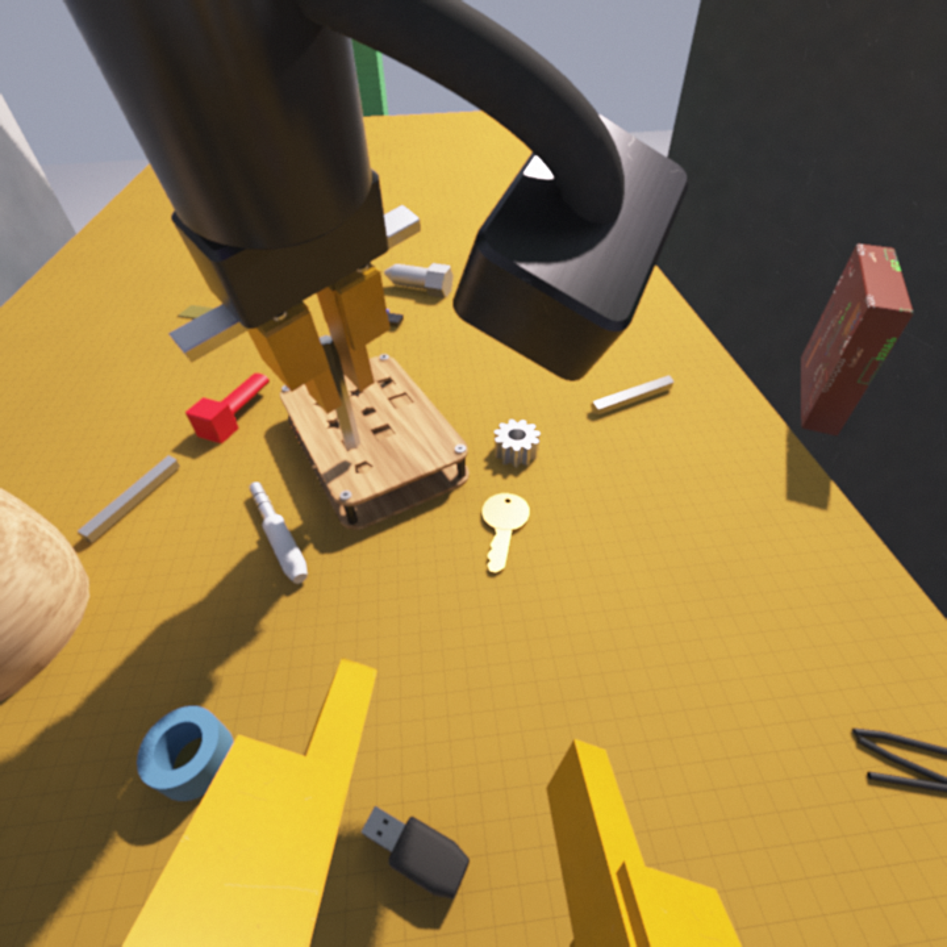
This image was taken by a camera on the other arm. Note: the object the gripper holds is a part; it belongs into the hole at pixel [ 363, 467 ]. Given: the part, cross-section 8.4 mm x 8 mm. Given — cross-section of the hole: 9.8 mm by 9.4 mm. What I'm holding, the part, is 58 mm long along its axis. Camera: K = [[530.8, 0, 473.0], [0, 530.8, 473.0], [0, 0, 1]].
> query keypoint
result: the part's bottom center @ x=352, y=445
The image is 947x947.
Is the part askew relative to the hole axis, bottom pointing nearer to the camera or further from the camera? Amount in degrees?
Nearer, 5°
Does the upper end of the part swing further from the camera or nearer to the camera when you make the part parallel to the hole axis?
Nearer
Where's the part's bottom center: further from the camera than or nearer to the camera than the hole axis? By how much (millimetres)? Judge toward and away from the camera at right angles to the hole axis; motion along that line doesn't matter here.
Further, 8.9 mm
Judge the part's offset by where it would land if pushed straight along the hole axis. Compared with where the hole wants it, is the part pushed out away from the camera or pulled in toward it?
Pushed out
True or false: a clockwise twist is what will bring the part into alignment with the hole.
True
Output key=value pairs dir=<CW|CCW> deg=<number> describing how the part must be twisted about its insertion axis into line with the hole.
dir=CW deg=12
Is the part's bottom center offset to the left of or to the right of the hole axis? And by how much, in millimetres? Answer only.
Left, 2.5 mm
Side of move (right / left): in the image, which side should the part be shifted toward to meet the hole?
Right
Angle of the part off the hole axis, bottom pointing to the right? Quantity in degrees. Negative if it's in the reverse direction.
+1
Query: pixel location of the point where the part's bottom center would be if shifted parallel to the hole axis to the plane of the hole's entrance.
x=355, y=457
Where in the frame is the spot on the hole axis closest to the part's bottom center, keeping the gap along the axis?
x=360, y=455
